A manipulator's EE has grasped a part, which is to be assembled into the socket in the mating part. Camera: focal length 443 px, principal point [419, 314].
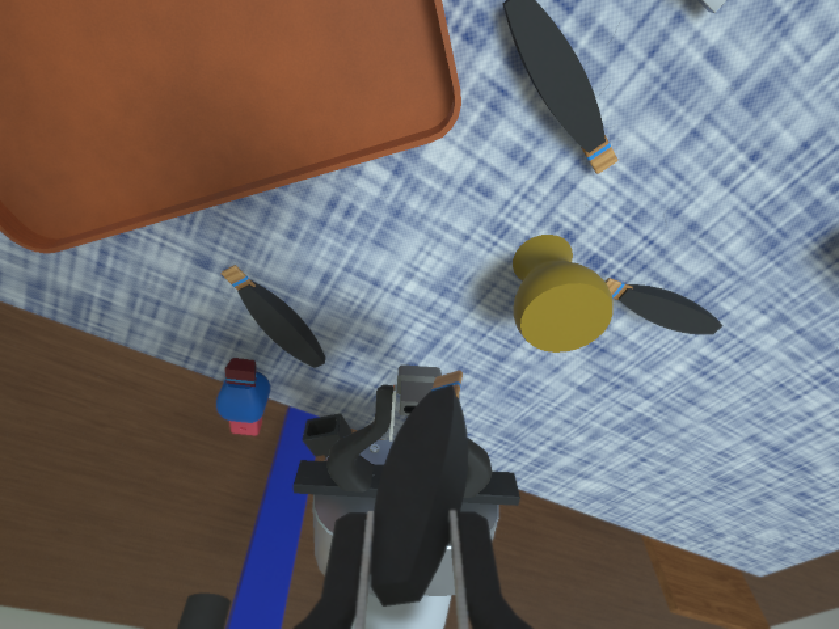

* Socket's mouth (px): [419, 410]
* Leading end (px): [449, 376]
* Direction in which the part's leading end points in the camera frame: [0.18, -0.36, 0.92]

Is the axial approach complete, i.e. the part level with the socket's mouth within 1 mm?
Yes
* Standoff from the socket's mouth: 1 mm
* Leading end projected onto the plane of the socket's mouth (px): [448, 374]
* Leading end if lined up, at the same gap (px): [419, 411]

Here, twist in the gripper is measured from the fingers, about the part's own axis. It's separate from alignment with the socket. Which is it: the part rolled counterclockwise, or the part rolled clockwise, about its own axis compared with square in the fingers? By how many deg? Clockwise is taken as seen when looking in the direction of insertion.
25 deg counterclockwise

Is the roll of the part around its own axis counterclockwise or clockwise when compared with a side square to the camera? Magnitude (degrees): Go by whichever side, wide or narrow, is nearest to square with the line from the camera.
35 deg counterclockwise

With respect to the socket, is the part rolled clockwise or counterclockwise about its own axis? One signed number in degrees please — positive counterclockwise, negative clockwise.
30

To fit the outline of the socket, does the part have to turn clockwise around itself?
Yes

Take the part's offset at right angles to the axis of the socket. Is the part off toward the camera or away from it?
toward

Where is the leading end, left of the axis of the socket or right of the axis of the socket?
Right

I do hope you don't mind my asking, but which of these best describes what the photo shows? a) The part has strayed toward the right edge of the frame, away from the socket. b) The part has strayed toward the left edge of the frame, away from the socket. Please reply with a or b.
a

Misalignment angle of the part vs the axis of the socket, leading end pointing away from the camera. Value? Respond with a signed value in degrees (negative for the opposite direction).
5

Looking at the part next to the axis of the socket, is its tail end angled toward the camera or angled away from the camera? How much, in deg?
5 deg toward

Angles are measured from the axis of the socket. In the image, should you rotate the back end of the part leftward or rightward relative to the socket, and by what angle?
Rightward, 11°

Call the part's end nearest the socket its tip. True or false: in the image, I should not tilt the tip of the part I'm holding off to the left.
False
